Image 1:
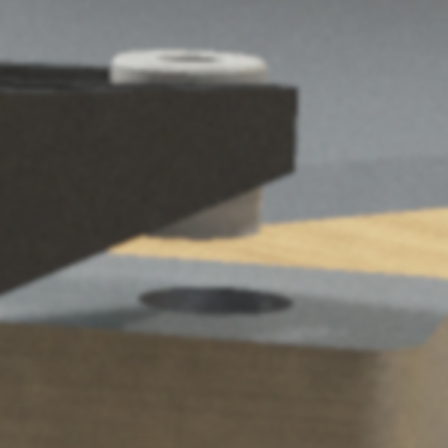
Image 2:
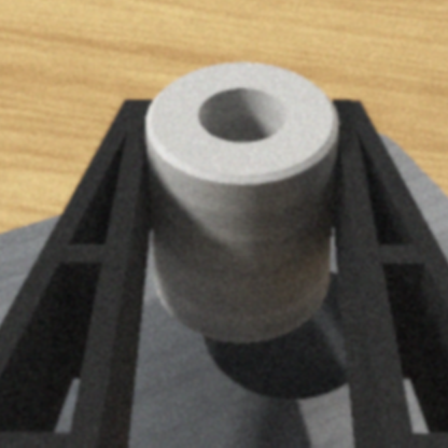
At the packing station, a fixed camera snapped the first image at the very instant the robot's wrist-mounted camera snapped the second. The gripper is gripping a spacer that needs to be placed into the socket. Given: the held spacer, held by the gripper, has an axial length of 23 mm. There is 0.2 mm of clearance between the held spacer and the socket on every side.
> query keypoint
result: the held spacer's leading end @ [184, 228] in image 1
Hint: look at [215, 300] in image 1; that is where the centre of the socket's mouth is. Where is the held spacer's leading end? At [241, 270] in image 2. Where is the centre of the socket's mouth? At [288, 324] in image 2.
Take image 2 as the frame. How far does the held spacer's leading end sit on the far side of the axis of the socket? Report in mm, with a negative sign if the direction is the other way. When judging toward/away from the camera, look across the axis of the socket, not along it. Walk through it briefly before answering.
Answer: Image 2: bottom at [241, 270], socket at [288, 324]
Image 1: bottom at [184, 228], socket at [215, 300]
Let g be the gap along the axis, d the offset away from image 2's camera, and s the offset to the right in image 2
s ≈ -5.7 mm
In image 2 it looks 5.7 mm out along the axis: 0.66 g + 0.75 d + 0.03 s = 5.7
In image 1 it looks 9.6 mm out along the axis: 0.98 g + 0.14 d - 0.12 s = 9.6
Solving: g = 9.1 mm, d = -0.2 mm
So: -0.2
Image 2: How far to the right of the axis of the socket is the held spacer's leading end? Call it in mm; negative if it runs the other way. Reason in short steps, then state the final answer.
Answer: Bottom at [241, 270], socket at [288, 324]
Gap along the axis ≈ 9.1 mm
Pushed straight in, it lands at [241, 324]
Its miss has a component of 46.8 px left
Scale that way ≈ 8.17 px/mm
Offset = 46.8 / 8.17 = 5.7 mm
So: -5.7
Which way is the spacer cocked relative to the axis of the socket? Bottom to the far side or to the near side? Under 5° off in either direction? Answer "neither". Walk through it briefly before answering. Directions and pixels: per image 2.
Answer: If it were straight, the spacer would be seen about 44° from end-on
It's seen about 44° from end-on
Its top leans 44 - 44 = 0°
So: neither
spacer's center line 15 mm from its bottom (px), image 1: [188, 118]
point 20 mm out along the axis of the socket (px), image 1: [220, 153]
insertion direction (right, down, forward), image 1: [-0.04, 0.98, 0.19]
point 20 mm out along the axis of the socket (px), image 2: [292, 199]
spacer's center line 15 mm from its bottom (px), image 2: [242, 171]
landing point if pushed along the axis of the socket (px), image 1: [182, 294]
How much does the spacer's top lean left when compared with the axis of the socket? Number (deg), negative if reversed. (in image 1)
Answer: 0
